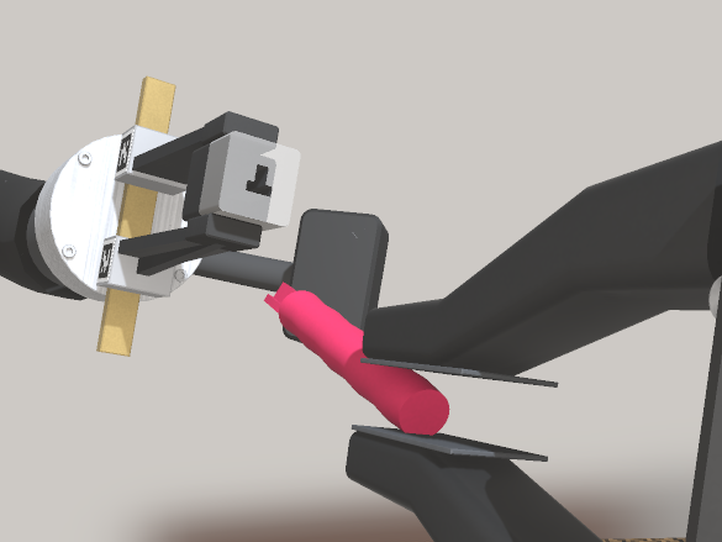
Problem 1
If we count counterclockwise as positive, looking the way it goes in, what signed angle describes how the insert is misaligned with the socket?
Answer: -16°

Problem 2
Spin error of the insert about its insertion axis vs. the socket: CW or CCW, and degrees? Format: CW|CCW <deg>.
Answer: CW 16

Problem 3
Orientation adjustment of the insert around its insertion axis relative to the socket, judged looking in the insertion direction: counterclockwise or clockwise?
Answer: counterclockwise

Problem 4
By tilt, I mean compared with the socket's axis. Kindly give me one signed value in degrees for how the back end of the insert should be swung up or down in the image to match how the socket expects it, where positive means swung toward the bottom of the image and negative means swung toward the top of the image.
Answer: -20°

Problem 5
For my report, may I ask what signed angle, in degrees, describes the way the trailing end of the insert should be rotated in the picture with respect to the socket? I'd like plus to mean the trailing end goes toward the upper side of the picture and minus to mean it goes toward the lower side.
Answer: +20°

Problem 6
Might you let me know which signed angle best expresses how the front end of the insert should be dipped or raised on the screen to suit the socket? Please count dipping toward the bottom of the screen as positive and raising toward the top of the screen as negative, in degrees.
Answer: +20°

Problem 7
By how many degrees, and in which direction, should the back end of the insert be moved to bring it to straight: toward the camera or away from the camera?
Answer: 5°, away from the camera

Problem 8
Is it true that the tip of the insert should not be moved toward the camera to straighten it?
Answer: No

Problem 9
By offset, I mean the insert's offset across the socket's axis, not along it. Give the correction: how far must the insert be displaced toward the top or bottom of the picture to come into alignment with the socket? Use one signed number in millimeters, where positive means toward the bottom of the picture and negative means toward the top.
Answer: -29.4 mm
